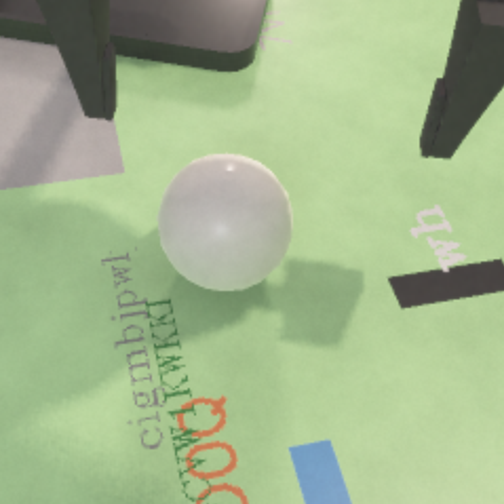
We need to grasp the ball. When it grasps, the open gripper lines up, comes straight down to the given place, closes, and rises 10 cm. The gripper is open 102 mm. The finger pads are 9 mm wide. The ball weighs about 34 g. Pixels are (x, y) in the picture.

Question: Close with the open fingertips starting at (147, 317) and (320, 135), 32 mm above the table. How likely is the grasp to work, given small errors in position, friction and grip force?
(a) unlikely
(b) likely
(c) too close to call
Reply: c
